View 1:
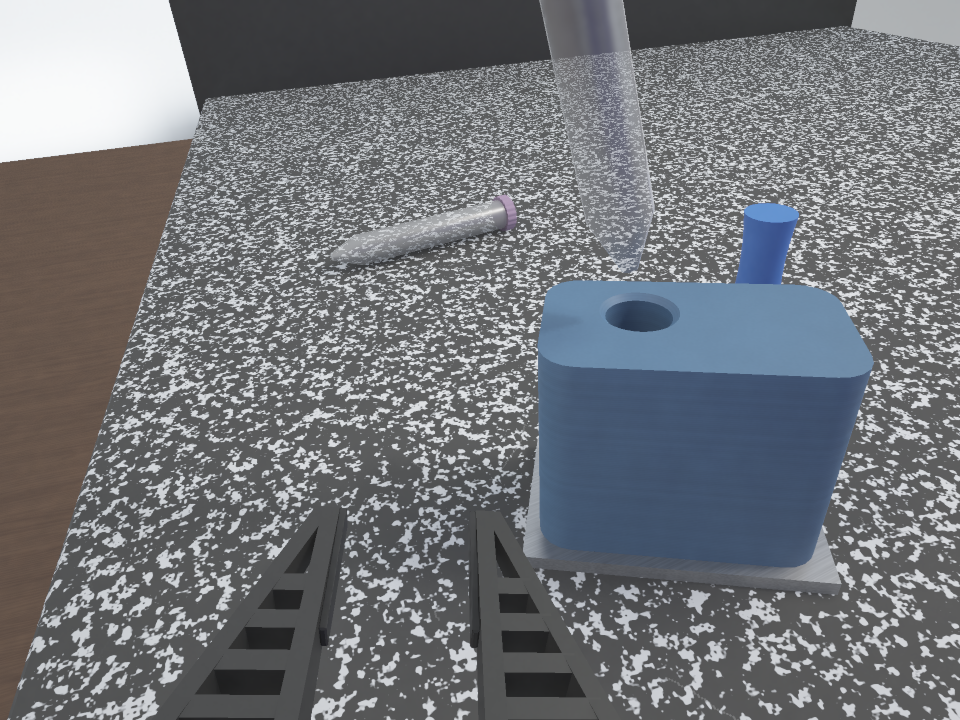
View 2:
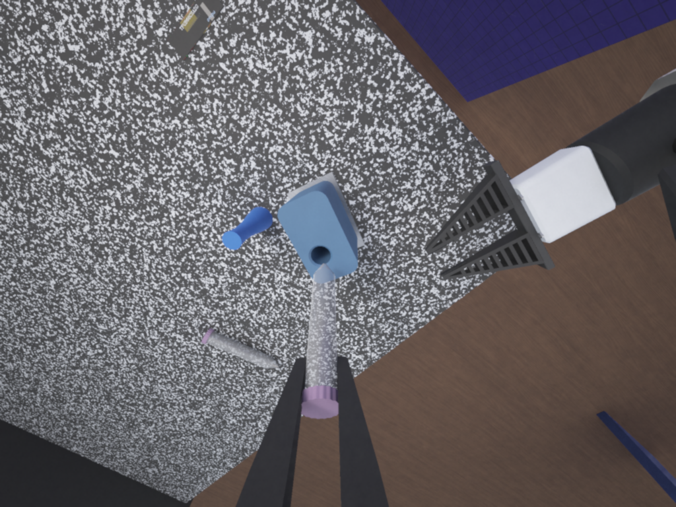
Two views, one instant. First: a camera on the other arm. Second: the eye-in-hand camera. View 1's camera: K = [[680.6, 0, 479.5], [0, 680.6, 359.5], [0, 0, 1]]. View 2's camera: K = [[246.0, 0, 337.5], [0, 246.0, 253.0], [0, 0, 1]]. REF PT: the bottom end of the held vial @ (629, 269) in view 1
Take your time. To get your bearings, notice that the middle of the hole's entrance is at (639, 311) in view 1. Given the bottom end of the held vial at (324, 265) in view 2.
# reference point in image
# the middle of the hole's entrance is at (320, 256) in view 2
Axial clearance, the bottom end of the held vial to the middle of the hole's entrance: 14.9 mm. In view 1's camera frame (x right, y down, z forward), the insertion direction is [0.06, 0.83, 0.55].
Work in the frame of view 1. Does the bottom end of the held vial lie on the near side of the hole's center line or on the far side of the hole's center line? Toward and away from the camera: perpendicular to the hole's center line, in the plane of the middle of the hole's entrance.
near side
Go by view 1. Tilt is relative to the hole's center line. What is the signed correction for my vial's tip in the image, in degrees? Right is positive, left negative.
-13°
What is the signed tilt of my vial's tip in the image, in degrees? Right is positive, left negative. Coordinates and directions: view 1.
13°
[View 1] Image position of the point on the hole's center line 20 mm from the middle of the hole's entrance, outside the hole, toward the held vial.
(644, 244)
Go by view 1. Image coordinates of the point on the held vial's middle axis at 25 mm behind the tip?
(613, 177)
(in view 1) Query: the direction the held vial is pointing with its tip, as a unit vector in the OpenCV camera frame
[0.27, 0.82, 0.50]
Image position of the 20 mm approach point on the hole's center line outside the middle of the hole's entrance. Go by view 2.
(317, 266)
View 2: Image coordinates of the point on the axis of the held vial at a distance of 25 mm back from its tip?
(324, 285)
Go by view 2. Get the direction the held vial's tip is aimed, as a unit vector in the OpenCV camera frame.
[-0.03, -0.57, 0.82]
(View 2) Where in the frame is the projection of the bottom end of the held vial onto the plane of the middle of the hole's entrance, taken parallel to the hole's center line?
(326, 258)
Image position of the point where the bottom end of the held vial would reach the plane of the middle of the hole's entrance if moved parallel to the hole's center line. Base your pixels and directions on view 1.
(626, 318)
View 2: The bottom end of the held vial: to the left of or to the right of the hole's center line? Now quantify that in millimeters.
5.6 mm right
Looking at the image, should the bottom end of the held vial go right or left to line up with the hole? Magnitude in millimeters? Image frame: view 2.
5.6 mm left
